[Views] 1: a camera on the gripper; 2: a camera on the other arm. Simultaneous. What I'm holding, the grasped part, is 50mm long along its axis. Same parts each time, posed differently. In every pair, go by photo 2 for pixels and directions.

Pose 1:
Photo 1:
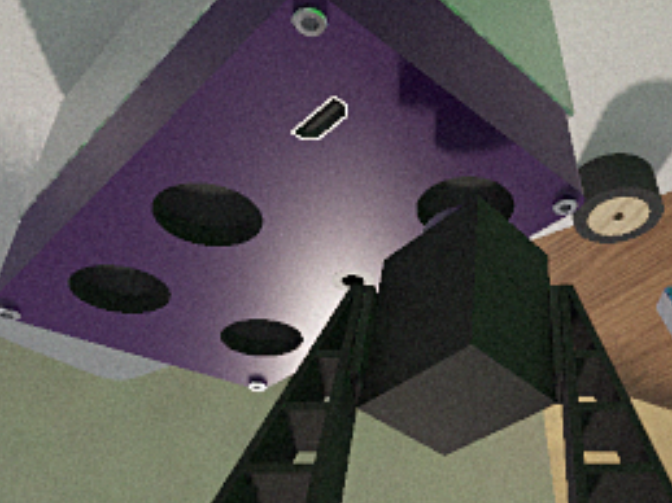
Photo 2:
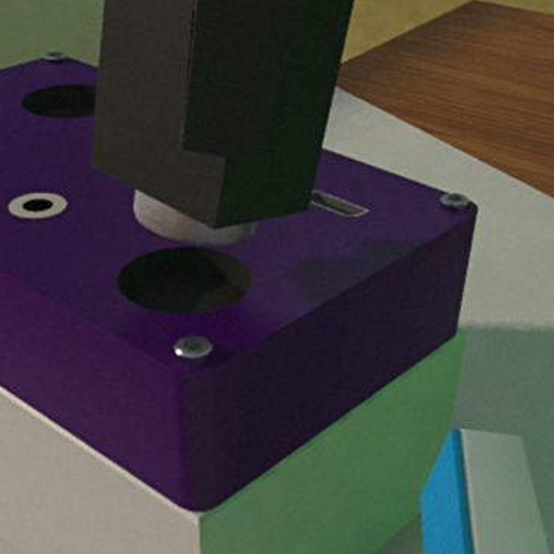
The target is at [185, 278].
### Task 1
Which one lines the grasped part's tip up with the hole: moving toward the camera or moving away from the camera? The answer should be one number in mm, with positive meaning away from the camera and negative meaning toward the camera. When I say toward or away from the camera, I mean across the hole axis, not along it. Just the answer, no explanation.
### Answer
-0.5
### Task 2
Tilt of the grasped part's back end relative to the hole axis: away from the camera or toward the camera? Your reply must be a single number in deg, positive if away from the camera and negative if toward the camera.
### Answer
6
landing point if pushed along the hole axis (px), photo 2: [196, 276]

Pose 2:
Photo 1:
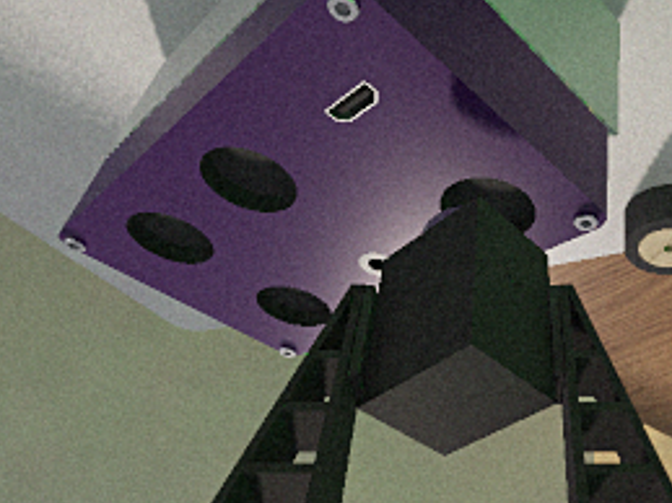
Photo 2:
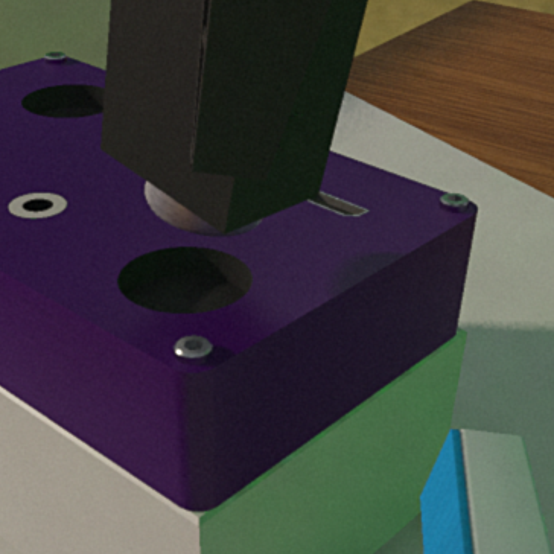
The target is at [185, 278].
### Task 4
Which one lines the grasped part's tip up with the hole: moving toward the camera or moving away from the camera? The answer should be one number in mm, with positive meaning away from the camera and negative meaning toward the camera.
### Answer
-3.8
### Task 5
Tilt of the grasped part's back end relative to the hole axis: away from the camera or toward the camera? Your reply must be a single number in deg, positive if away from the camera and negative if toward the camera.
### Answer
-6
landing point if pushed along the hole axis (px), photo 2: [207, 268]

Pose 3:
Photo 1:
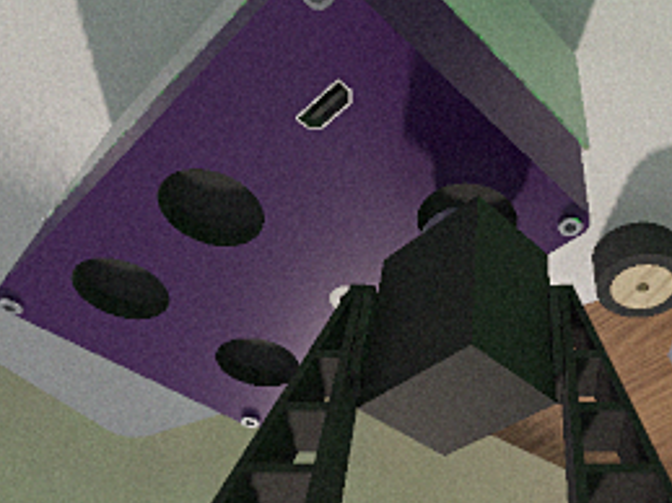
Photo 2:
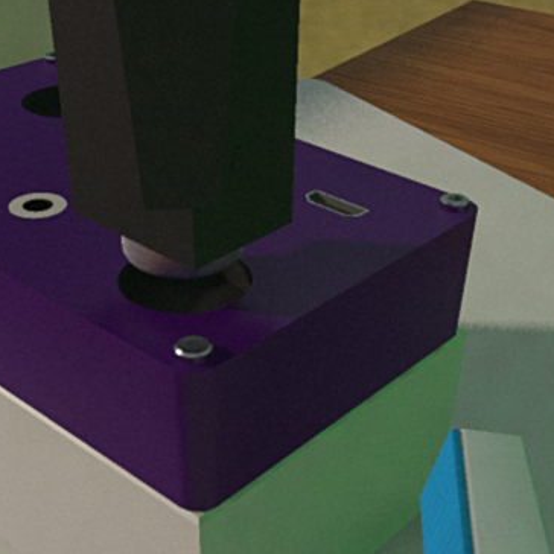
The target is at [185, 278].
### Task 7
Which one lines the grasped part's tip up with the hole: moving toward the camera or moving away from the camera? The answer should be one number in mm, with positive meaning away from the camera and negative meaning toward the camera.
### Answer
0.0
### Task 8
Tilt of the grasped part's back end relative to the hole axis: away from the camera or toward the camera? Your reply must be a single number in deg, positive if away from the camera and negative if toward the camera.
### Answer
0
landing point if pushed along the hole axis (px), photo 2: [185, 278]

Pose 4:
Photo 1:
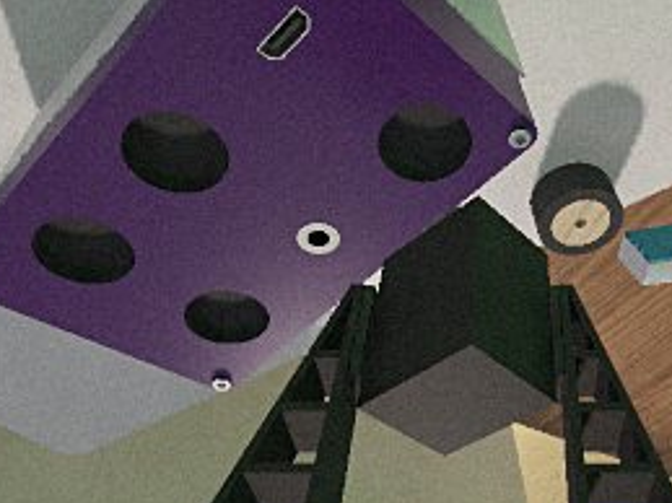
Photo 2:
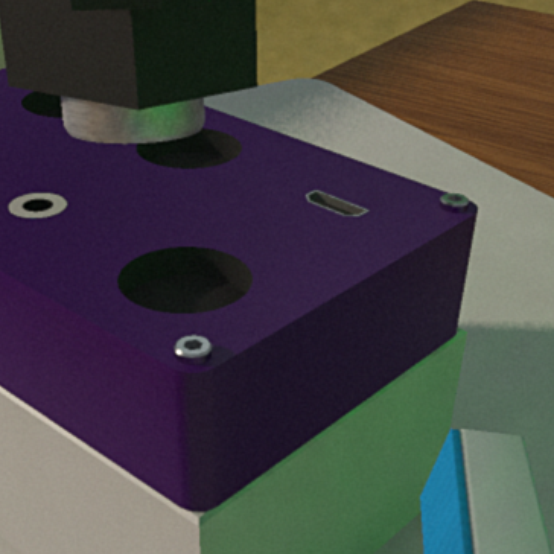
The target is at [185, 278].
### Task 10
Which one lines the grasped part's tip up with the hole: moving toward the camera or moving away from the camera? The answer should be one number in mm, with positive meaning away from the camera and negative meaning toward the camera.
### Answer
7.5
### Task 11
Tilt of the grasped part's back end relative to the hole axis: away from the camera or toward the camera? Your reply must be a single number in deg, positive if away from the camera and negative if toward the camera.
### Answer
9
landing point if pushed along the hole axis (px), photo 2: [148, 299]

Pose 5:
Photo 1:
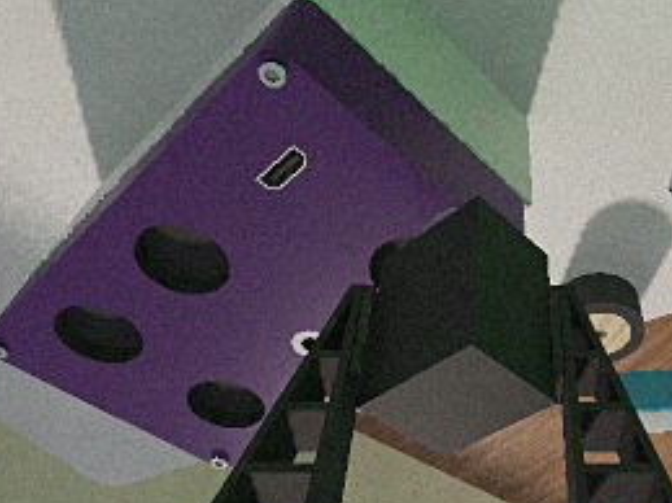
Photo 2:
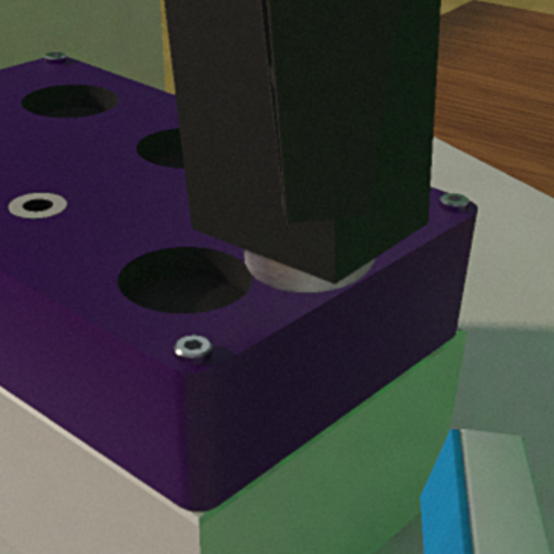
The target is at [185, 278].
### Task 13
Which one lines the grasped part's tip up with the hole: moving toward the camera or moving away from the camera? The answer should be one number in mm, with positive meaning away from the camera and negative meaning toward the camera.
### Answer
13.9
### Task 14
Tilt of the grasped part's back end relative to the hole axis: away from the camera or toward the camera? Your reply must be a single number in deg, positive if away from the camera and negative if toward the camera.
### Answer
0
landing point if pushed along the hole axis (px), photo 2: [307, 316]

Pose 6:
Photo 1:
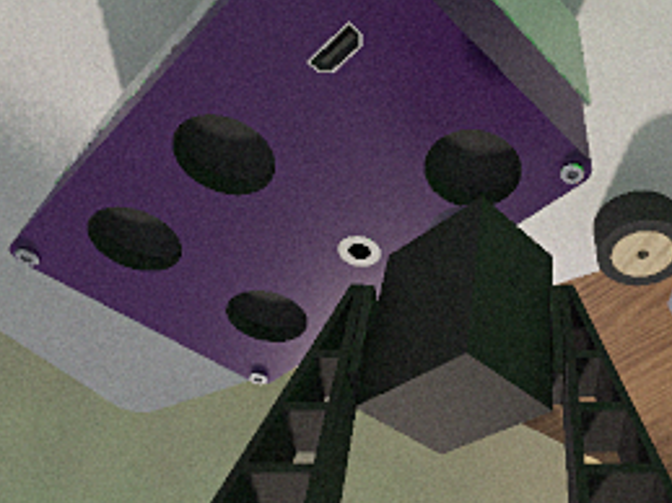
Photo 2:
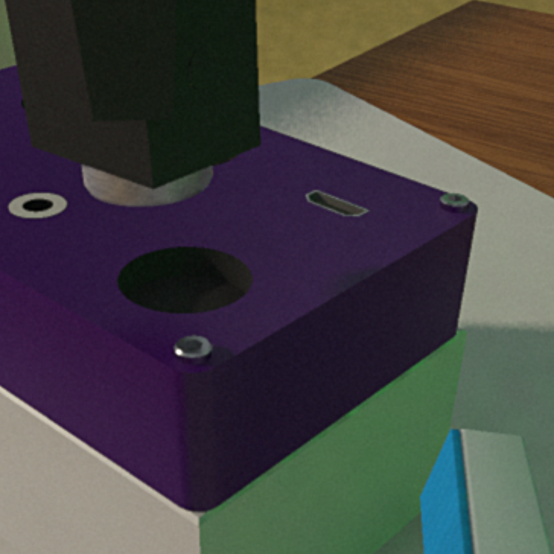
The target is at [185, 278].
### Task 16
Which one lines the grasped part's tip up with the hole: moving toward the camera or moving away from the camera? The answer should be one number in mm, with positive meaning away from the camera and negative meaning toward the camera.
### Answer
0.3
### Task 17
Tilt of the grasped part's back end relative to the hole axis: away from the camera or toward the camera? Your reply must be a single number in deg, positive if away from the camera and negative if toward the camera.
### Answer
3
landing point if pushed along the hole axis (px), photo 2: [155, 280]
